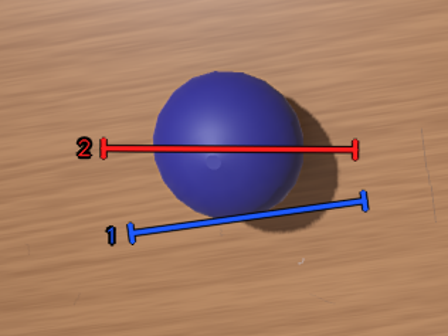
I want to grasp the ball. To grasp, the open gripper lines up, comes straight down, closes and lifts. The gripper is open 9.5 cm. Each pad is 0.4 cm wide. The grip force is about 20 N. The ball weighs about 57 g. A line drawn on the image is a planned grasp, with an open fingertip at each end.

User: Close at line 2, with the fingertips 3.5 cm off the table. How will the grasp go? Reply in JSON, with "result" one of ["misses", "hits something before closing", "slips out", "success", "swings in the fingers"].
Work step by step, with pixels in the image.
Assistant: Open fingertips: [103, 148] and [355, 149]
Way in: clear.
The fingers overlap it by 2.2 cm from their tips.
Width at the pads: 5.3 cm
Once gripped, the pads press on it about 10° from head-on.
Weight: about 57 g
Center of mass: [230, 146], 0.1 cm horizontally from the middle of where it's gripped
The pads can hold that.
Answer: {"result": "success"}
